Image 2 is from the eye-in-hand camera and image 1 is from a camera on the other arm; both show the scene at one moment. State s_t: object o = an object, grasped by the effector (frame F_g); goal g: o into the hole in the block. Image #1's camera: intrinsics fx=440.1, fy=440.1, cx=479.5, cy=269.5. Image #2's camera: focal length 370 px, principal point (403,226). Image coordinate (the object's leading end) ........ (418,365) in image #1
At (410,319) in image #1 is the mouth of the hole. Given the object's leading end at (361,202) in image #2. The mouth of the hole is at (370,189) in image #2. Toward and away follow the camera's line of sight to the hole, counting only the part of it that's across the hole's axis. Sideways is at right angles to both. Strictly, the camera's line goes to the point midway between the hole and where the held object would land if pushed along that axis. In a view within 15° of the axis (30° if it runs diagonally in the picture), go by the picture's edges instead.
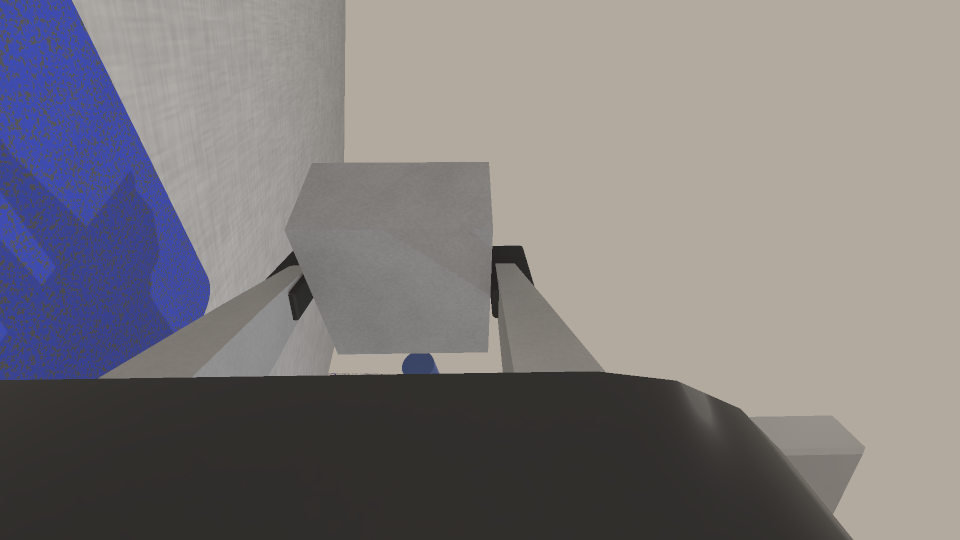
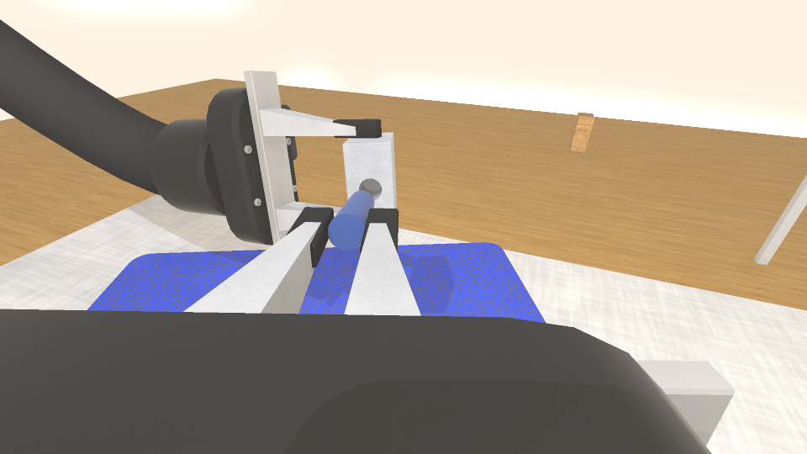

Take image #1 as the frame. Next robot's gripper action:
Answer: Tilt the object's back end 8° left, pivoting on its leading end. Shift the object 1.9 mm away from the camera. Then push it straight in.
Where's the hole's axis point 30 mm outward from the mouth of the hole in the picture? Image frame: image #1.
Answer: (419,367)
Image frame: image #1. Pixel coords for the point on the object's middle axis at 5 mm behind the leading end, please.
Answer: (421,371)
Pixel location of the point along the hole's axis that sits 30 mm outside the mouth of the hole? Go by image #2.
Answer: (365,205)
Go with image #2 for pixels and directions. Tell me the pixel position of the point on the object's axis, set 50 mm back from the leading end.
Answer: (350,224)
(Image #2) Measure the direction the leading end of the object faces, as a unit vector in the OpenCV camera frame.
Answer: [-0.03, -0.21, 0.98]
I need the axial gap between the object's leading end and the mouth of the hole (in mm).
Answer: 25.3 mm
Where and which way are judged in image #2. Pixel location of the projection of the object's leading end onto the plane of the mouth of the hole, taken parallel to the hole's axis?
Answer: (366,189)
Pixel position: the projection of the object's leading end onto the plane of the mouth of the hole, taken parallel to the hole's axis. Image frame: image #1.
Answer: (410,324)
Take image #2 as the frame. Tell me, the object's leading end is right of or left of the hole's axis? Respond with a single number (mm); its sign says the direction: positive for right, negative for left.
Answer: -1.9
